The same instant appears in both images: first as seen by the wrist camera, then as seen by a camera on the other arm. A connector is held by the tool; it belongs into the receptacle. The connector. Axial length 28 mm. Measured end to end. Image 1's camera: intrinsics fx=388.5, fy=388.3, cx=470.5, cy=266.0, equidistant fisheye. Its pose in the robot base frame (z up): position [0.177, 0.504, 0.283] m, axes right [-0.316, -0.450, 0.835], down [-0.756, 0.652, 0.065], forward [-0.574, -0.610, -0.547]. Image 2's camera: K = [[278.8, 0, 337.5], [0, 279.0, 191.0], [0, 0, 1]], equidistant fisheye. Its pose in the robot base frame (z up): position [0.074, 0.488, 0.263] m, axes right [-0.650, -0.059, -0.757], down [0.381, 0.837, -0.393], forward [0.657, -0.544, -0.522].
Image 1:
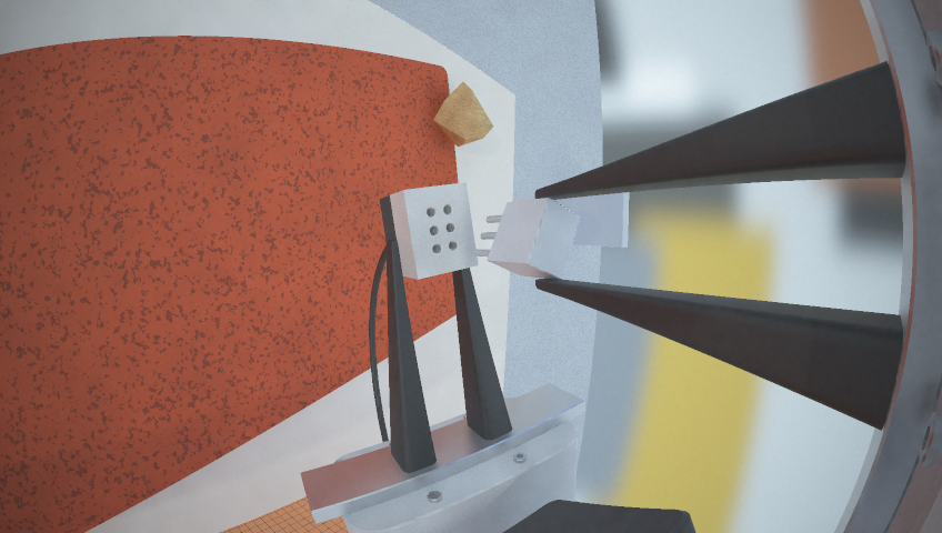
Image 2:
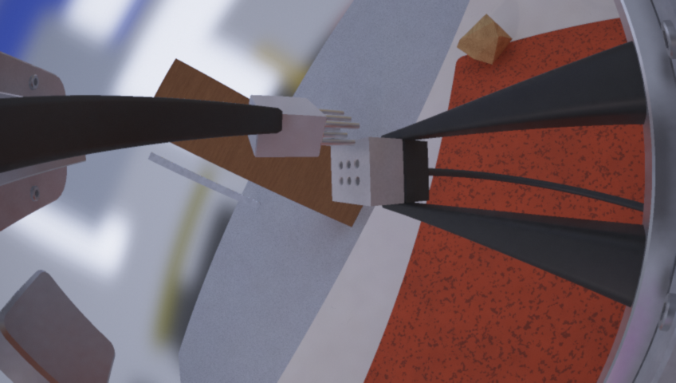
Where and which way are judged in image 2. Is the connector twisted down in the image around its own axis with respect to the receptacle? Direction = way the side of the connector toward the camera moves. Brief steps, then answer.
Across its leading end, its midline runs from (345, 137) to (350, 117)
Matched to the receptacle, that would run from (348, 138) to (347, 116)
So it's rolled about 32° down in the image
Answer: yes
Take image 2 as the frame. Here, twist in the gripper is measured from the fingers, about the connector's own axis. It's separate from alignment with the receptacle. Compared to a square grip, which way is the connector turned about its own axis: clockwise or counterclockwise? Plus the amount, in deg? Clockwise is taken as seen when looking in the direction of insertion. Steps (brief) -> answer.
Across its leading end, its midline runs from (345, 137) to (350, 117)
Square in the fingers, that would run from (347, 138) to (348, 116)
So it's rolled about 23° clockwise
Answer: clockwise, 23°
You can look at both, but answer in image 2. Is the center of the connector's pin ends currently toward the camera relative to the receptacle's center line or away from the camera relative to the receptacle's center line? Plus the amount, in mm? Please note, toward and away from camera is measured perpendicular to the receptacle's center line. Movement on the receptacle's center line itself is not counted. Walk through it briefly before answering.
Image 2: leading end at (347, 127), receptacle at (348, 172)
Image 1: leading end at (490, 239), receptacle at (442, 229)
Let g be the gap along the axis, d the offset away from image 2's camera, and s the offset downward in image 2
s ≈ -13.7 mm
In image 2 it looks -0.2 mm out along the axis: 0.87 g + 0.49 d + 0.04 s = -0.2
In image 1 it looks 3.9 mm across the axis (down is positive): -1.0 d - 0.02 s = 3.9
Solving: g = 2.4 mm, d = -3.6 mm
Answer: toward, 3.6 mm
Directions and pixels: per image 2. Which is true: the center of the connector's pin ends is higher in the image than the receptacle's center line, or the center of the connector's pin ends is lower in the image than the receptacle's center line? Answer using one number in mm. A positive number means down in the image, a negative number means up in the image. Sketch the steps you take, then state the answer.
Leading end at (347, 127), receptacle at (348, 172)
Gap along the axis ≈ 2.5 mm
Pushed straight in, it lands at (355, 128)
Its miss has a component of 44.9 px up in the image
Scale that way ≈ 3.28 px/mm
Offset = 44.9 / 3.28 = 13.7 mm
Answer: -13.7
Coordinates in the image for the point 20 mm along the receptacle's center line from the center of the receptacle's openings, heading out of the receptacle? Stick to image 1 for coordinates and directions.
(480, 226)
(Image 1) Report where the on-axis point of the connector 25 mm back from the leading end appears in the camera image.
(547, 239)
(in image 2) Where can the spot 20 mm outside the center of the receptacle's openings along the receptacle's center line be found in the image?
(286, 174)
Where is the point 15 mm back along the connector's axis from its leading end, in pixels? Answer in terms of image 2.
(299, 124)
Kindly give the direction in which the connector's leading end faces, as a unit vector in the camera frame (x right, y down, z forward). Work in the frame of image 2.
[0.89, -0.05, 0.45]
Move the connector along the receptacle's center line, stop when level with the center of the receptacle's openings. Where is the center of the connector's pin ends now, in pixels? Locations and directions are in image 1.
(485, 239)
